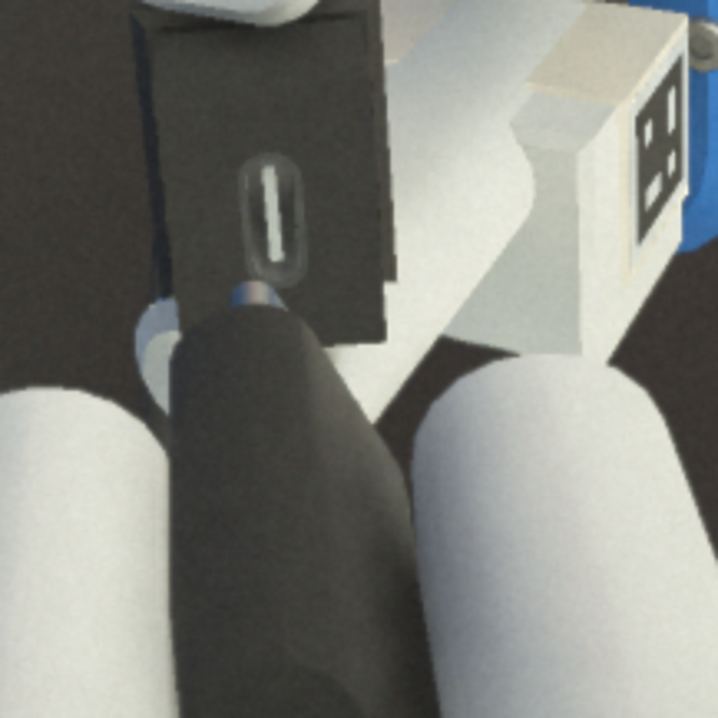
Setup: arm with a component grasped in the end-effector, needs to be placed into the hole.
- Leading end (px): [280, 340]
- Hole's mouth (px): [273, 221]
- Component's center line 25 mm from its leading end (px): [311, 695]
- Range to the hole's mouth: 12.5 cm
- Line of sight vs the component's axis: 34.6 deg
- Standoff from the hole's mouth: 17.7 mm
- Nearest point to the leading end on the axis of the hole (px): [289, 396]
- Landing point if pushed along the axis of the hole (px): [265, 170]
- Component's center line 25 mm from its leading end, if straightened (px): [311, 695]

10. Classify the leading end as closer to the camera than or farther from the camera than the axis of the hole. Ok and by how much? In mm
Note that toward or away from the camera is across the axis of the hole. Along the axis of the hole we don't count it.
Closer, 3.6 mm

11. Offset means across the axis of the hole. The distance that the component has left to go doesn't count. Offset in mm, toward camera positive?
3.6 mm

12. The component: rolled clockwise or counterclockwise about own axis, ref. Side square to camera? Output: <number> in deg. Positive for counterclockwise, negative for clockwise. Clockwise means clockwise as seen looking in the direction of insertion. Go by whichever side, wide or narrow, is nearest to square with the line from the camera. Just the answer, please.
+24.4

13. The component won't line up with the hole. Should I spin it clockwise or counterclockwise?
Spin it 24.4° clockwise.

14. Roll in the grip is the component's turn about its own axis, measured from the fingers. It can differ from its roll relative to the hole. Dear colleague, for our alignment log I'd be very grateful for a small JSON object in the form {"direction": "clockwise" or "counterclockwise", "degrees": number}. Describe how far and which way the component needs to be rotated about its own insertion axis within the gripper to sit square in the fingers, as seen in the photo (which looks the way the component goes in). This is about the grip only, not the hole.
{"direction": "clockwise", "degrees": 24.4}

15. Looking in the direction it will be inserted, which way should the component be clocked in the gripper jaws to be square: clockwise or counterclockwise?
Clockwise
